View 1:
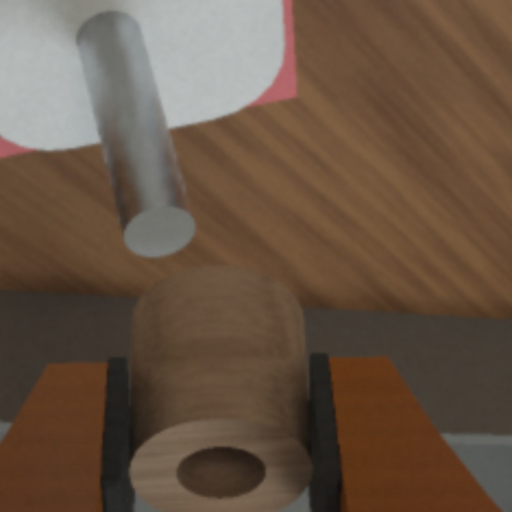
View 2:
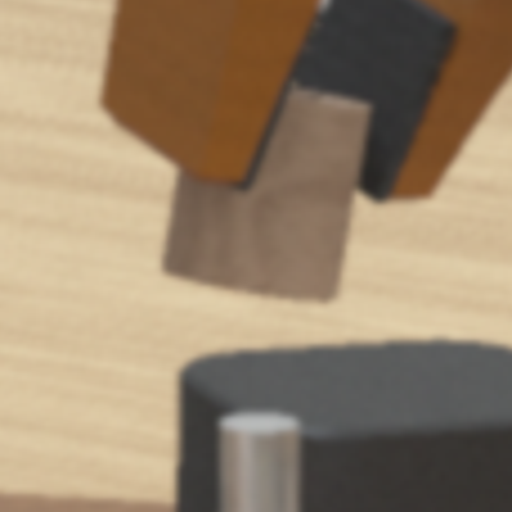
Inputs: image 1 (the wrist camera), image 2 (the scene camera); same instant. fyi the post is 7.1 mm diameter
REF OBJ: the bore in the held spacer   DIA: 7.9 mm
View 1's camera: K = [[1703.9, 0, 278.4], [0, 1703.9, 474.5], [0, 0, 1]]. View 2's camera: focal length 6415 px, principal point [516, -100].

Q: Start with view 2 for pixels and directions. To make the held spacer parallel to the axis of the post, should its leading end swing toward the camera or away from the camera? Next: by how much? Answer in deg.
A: away, 7 degrees
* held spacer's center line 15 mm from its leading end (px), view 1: [220, 451]
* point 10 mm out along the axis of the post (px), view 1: [179, 310]
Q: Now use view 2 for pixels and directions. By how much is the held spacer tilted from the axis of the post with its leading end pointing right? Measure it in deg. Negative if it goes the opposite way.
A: -9
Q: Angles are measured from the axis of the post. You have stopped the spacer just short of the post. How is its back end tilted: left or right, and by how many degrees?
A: Right, 9°
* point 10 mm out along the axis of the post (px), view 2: [261, 312]
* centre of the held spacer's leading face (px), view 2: [248, 286]
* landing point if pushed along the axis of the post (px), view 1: [189, 218]
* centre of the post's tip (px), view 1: [159, 232]
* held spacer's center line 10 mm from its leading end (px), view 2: [267, 174]
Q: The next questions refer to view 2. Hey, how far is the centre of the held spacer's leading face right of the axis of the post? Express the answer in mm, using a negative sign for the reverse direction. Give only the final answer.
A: -1
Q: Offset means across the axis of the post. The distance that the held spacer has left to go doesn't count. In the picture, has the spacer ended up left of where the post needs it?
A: Yes
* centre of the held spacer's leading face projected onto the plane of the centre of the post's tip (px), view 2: [246, 430]
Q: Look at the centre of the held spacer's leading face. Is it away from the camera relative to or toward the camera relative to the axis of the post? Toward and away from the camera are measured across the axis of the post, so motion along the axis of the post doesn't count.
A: toward
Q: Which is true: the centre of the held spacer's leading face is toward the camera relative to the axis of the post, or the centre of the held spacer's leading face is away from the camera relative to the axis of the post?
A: toward
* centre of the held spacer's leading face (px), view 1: [217, 320]
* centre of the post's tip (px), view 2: [260, 423]
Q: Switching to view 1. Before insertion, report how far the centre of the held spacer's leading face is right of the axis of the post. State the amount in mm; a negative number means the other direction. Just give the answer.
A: 3
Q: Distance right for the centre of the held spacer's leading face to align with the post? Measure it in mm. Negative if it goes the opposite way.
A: -3
